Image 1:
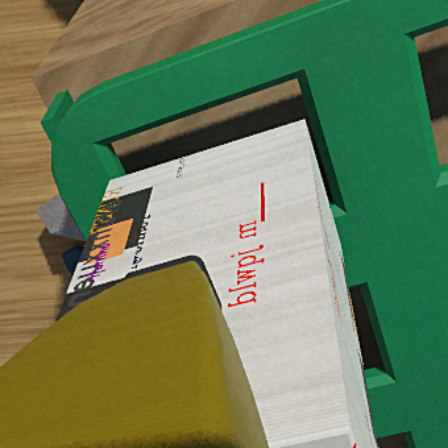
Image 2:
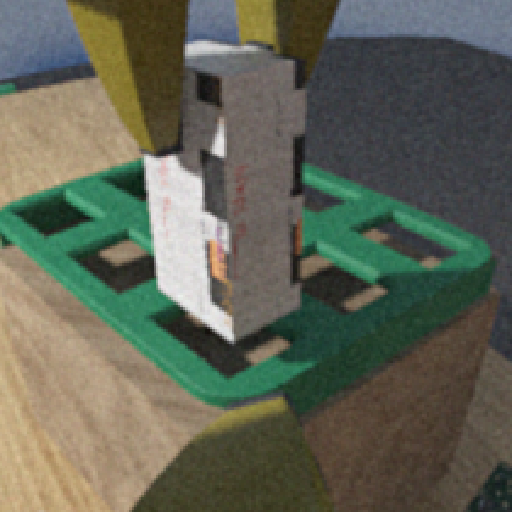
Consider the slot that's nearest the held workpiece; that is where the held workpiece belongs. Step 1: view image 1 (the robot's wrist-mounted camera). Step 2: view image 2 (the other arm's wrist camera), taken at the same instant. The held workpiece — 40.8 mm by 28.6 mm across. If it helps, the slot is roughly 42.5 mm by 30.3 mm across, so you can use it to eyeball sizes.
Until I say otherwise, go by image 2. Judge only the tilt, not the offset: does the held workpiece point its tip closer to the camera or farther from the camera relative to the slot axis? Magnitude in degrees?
1° farther
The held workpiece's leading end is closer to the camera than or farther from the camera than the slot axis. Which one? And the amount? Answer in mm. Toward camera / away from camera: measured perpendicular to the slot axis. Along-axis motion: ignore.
1.8 mm farther
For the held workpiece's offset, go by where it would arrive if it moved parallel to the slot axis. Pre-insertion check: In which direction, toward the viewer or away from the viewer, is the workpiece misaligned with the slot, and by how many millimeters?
Away from the viewer, 1.8 mm
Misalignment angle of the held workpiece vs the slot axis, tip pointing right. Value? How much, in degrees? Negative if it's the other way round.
1
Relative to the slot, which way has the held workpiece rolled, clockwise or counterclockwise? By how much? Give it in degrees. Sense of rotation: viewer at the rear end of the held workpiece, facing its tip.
1° clockwise
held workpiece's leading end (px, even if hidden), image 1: (227,211)
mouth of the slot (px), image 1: (223,179)
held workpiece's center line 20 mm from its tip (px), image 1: (224,262)
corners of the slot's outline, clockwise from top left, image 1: (104,148), (297,81), (336,209), (160,261)
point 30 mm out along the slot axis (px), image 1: (219,253)
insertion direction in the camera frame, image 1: [0.03, -0.61, 0.79]
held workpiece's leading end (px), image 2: (227,298)
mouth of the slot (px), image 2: (223,326)
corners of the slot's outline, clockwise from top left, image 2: (153,317), (219,286), (297,336), (229,374)
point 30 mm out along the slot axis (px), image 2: (221,250)
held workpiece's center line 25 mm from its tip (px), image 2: (224,233)
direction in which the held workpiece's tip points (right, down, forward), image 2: [0.00, 0.75, 0.66]
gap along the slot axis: 10.3 mm
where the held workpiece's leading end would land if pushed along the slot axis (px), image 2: (228,323)
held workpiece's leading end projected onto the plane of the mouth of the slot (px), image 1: (228,188)
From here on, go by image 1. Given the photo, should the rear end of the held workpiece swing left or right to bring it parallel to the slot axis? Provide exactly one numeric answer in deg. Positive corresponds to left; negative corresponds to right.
-1
